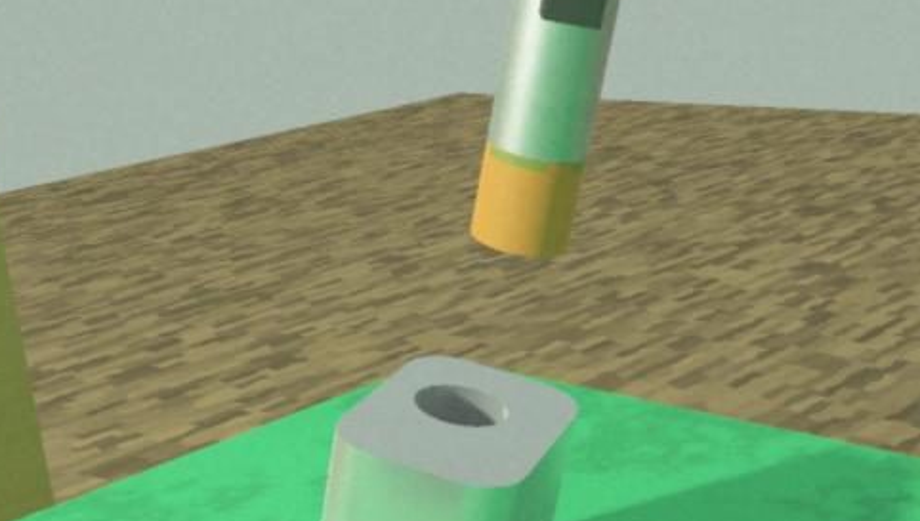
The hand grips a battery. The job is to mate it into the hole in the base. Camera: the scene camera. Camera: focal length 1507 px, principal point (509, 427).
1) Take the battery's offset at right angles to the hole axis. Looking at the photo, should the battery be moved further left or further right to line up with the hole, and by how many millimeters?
Further left, 5.9 mm
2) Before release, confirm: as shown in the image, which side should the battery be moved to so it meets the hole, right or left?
Left
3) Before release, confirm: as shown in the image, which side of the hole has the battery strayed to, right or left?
Right
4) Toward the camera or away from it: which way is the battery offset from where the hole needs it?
Toward
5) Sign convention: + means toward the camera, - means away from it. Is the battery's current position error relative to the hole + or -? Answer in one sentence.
The error is +.
